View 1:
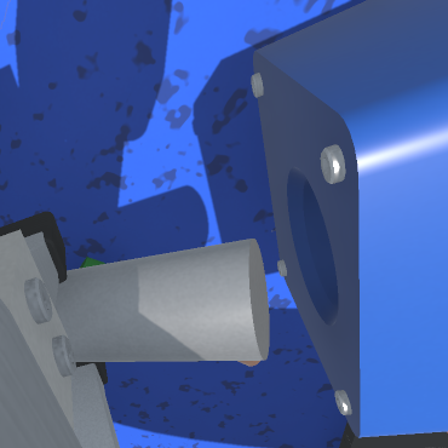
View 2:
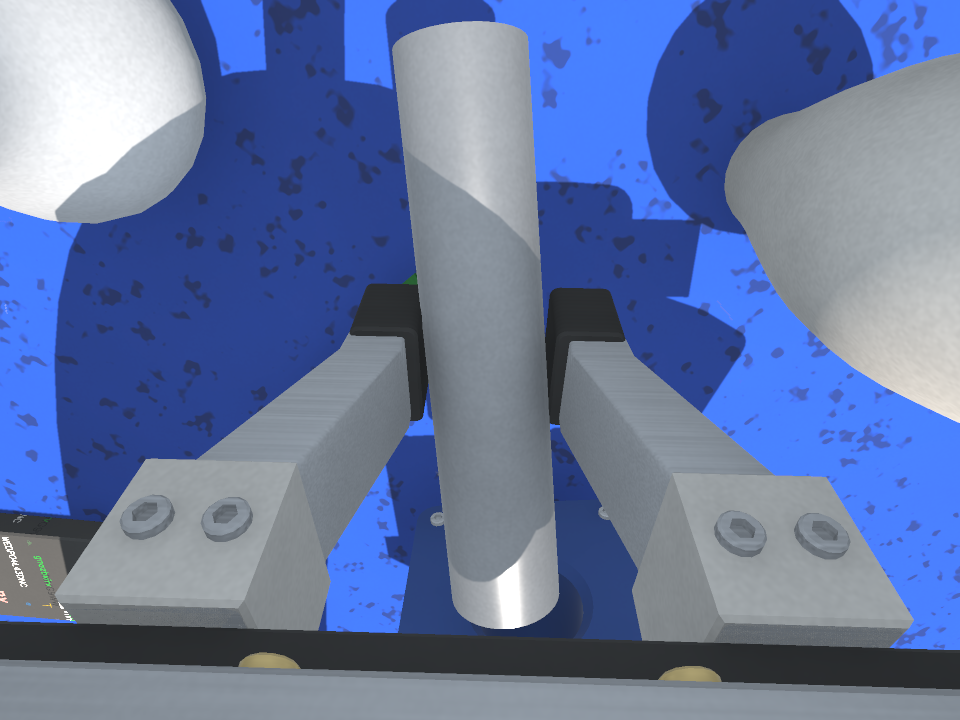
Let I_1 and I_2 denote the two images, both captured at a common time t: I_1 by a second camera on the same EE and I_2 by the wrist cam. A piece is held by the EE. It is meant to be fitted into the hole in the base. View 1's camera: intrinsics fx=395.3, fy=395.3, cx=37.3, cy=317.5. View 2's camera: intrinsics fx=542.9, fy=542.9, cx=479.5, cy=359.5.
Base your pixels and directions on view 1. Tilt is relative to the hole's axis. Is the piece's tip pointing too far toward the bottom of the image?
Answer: Yes
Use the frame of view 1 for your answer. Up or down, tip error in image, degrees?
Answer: Down 7°
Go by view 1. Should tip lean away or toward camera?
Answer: away
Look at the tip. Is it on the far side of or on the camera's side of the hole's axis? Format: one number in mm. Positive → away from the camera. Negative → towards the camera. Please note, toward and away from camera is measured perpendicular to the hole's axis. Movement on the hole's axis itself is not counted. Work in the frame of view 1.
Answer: -1.0
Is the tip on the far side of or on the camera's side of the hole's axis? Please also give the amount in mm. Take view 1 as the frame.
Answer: Camera's side, 1.0 mm
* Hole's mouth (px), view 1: [309, 247]
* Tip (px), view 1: [260, 299]
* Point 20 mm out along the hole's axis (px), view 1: [184, 278]
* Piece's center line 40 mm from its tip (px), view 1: [65, 316]
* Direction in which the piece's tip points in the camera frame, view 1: [0.80, -0.07, -0.60]
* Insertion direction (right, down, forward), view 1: [0.88, -0.21, -0.43]
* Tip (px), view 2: [505, 590]
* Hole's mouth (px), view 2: [529, 600]
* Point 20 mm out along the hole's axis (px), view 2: [526, 529]
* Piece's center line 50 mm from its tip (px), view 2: [484, 342]
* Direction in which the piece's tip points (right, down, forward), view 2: [0.08, 0.97, 0.23]
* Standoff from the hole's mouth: 8.8 mm
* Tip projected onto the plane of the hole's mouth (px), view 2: [507, 620]
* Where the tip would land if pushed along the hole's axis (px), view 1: [320, 286]
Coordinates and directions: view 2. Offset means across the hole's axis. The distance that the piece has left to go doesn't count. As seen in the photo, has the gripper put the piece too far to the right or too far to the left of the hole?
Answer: It has put it too far to the left.
